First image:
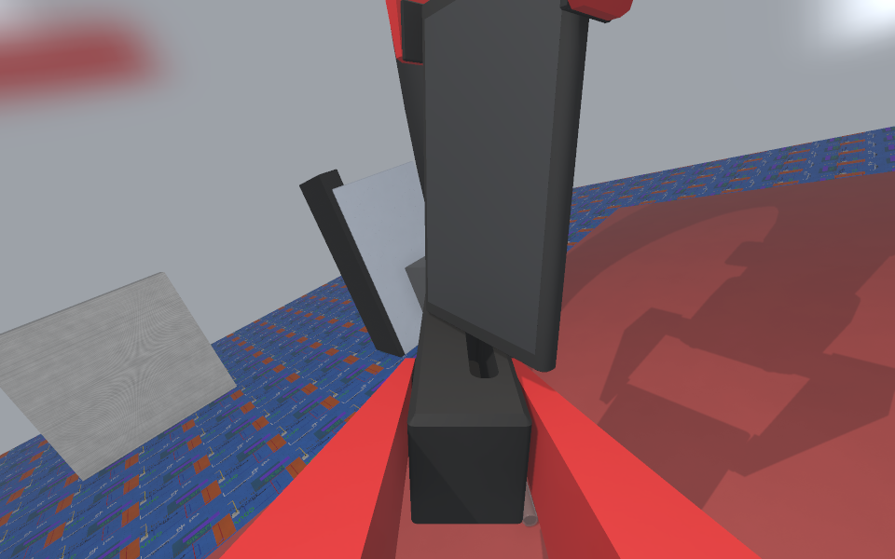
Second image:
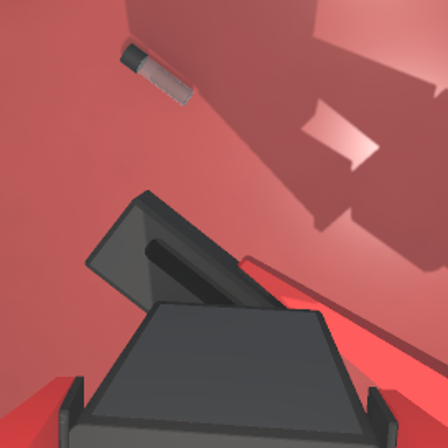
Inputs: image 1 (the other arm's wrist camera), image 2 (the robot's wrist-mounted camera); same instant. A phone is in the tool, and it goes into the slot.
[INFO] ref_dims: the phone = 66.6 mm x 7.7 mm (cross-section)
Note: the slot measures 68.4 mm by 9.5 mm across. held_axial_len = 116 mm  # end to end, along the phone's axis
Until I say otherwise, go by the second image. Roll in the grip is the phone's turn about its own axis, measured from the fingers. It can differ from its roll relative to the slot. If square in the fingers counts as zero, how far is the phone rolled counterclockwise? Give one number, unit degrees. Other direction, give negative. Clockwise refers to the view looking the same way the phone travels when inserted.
0

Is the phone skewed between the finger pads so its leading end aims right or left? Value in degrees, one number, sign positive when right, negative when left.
4

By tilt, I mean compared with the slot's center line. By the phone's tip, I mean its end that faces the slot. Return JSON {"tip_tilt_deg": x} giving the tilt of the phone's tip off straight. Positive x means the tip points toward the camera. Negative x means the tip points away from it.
{"tip_tilt_deg": -2}

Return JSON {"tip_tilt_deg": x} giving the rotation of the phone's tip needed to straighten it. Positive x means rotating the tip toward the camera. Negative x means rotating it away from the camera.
{"tip_tilt_deg": 2}

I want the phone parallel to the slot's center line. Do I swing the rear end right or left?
Right

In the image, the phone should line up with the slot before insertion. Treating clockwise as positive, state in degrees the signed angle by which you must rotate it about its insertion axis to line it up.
+36°

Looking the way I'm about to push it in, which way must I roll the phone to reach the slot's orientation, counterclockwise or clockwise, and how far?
Clockwise, 36°.

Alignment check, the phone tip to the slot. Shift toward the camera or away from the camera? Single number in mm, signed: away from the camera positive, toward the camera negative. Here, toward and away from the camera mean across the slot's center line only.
-6

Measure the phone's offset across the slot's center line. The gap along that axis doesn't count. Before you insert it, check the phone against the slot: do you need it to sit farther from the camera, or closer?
Closer
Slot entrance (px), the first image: [476, 328]
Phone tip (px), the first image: [479, 333]
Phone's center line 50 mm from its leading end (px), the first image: [483, 198]
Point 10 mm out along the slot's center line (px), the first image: [477, 306]
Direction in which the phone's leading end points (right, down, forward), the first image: [0.00, 0.96, 0.27]
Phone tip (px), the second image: [237, 314]
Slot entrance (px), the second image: [216, 297]
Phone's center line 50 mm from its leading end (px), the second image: [233, 354]
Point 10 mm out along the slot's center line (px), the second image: [216, 304]
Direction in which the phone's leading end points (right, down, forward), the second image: [0.08, -0.13, 0.99]
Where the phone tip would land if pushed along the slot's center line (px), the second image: [236, 312]
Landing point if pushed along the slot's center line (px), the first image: [479, 340]

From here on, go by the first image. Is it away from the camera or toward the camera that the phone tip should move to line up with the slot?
Away
